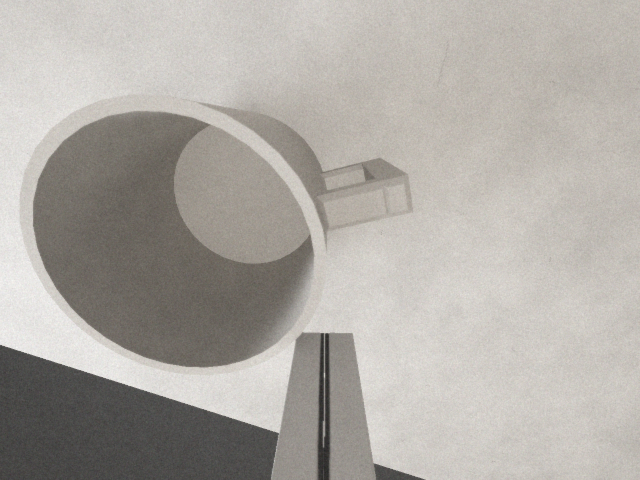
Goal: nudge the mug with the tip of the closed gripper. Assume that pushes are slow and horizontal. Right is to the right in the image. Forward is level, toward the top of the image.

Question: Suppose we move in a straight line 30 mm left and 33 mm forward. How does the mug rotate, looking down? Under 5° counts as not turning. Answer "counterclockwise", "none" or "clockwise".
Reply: none

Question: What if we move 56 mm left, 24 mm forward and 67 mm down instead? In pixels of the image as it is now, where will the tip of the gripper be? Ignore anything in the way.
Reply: [222, 226]

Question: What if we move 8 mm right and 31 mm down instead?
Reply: [343, 302]
